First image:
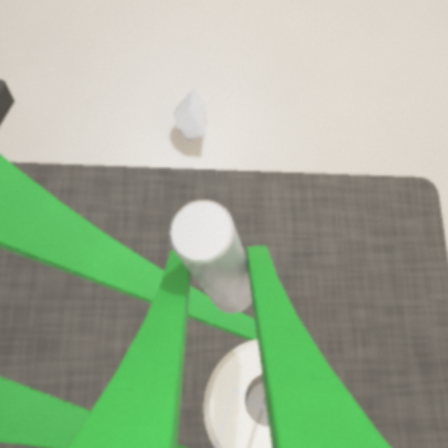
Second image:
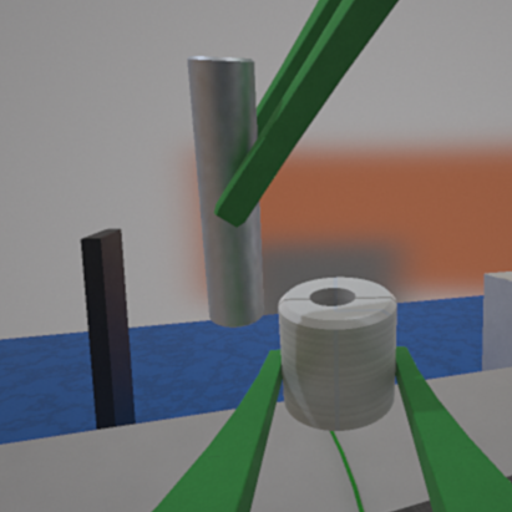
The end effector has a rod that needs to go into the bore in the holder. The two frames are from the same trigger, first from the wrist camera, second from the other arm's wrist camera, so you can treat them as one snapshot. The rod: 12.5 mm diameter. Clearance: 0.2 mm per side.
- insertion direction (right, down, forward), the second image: [0.00, 0.95, 0.32]
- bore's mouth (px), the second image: [332, 296]
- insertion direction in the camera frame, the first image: [0.00, 0.46, 0.89]
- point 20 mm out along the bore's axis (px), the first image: [270, 393]
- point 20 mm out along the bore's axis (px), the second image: [331, 226]
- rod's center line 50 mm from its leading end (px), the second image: [223, 91]
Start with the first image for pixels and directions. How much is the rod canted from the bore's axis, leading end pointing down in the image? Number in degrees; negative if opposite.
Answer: -1.1
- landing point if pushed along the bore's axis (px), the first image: [233, 292]
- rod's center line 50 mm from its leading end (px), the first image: [205, 239]
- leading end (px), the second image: [237, 315]
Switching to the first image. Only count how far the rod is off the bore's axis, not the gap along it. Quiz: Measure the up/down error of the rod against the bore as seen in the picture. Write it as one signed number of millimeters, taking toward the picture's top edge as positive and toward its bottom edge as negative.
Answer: +26.9 mm
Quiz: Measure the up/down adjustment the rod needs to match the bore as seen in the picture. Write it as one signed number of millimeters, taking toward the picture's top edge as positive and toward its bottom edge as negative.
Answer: -26.9 mm
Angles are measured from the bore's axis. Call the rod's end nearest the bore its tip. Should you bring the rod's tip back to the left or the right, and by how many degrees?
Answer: The left, 3.8°
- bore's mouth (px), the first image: [269, 399]
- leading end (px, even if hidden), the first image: [233, 289]
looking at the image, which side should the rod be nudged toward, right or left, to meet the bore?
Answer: right
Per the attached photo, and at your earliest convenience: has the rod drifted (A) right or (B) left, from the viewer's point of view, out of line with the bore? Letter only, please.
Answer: B
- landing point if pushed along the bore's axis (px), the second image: [238, 328]
